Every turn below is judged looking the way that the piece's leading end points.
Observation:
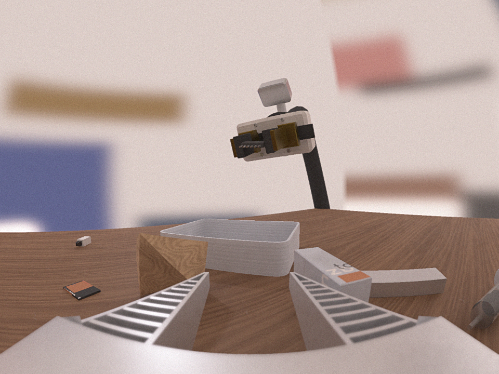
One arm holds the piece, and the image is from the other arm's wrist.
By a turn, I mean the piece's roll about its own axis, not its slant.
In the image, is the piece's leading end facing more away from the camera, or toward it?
Toward
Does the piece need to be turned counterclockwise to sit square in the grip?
No
